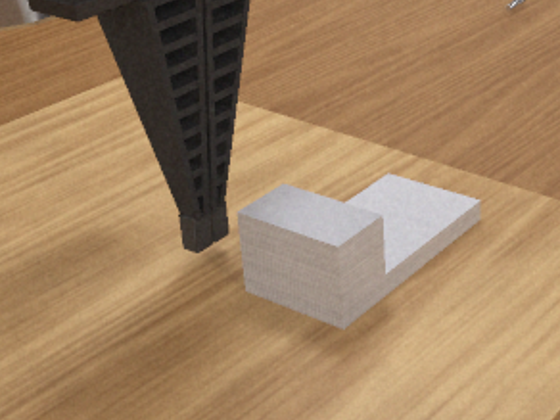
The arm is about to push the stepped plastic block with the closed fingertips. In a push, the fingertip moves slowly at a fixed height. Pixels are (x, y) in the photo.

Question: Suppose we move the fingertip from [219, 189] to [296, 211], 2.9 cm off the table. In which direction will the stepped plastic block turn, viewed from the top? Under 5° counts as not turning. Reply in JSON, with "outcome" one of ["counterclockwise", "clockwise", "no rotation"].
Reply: {"outcome": "counterclockwise"}
